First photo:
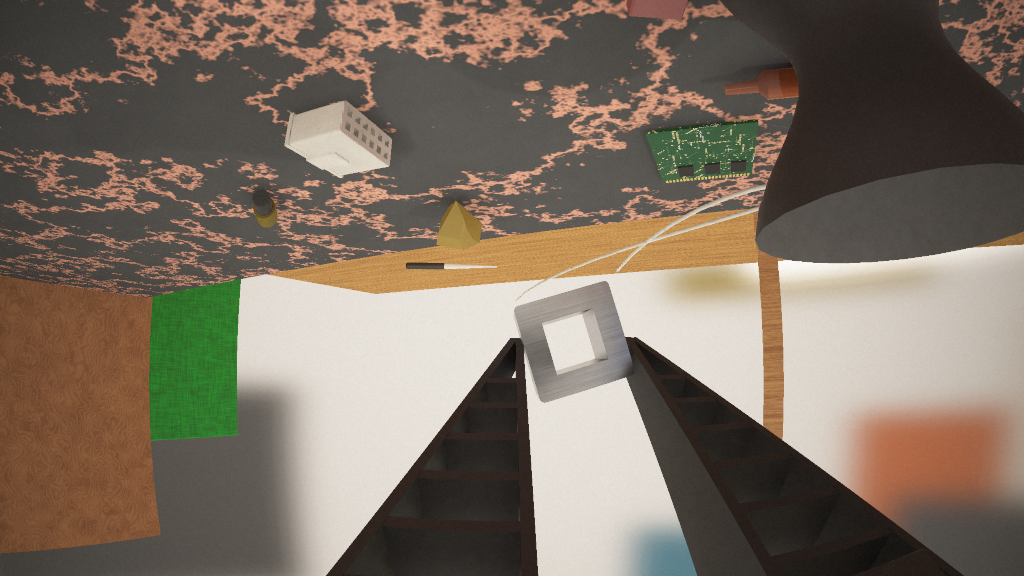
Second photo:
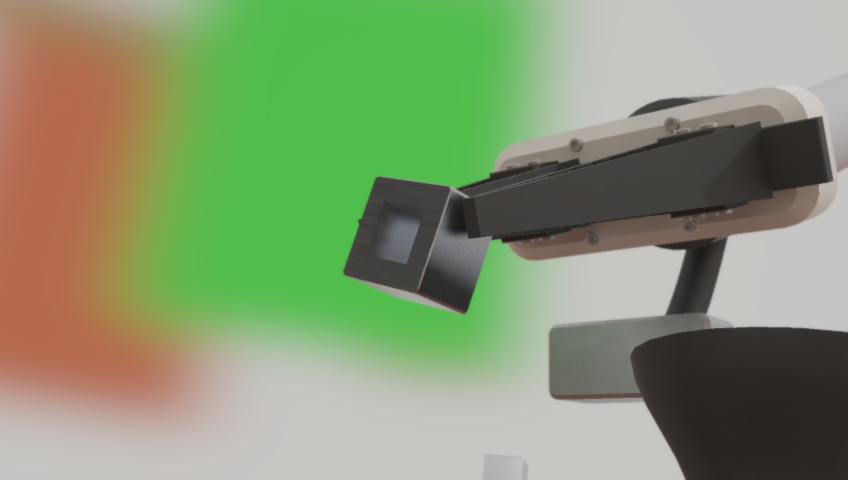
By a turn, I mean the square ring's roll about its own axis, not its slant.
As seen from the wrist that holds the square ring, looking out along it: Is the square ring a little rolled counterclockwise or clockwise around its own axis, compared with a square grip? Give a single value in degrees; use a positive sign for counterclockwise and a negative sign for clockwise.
16

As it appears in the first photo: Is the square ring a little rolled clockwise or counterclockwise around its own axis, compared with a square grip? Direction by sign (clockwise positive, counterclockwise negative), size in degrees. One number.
-16

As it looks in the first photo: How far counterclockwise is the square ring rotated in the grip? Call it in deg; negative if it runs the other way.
16

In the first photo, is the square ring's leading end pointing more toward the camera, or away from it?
Away
